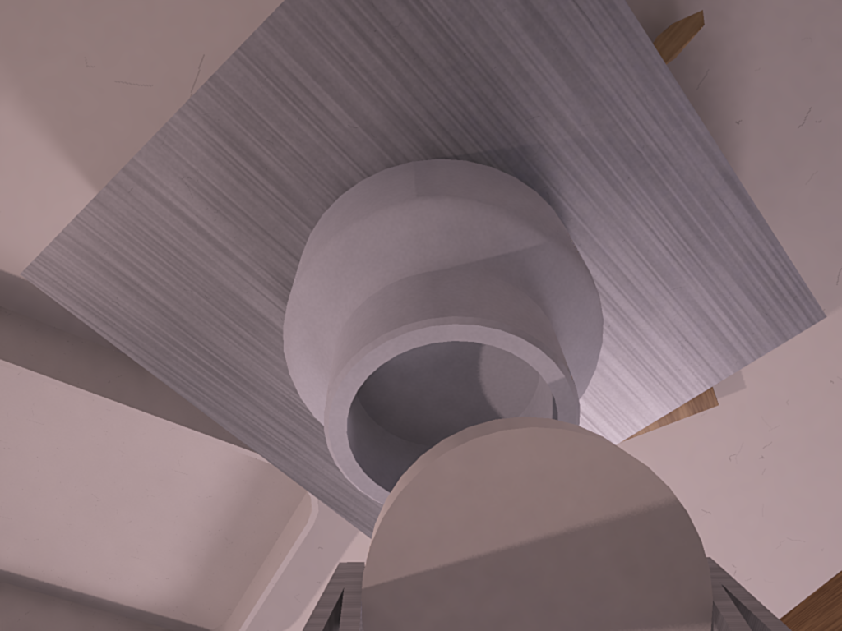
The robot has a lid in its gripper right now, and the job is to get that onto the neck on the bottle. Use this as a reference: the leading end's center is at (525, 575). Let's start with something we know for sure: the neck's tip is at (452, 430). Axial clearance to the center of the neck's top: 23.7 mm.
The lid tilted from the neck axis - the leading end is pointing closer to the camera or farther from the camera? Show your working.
If it were straight, the lid would be seen about 52° from end-on
It's seen about 23° from end-on
Its tail end leans 52 - 23 = 29° closer to the camera, so its leading end points farther from the camera
Answer: farther
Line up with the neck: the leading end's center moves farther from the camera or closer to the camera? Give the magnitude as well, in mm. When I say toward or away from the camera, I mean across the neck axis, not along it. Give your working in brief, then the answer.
Leading end at (525, 575), neck at (452, 430)
Gap along the axis ≈ 23.7 mm
Pushed straight on, it lands at (507, 479)
Its miss has a component of 56.6 px farther from the camera
Scale that way ≈ 3.74 px/mm
Offset = 56.6 / 3.74 = 15.1 mm
Answer: closer, 15.1 mm
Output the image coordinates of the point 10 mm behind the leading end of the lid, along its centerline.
(535, 599)
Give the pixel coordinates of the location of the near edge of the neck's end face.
(434, 326)
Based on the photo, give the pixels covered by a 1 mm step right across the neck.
5.1
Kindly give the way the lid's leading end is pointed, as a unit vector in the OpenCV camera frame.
[0.00, 0.00, 1.00]
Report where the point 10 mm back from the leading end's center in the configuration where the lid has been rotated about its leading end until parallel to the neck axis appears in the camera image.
(535, 626)
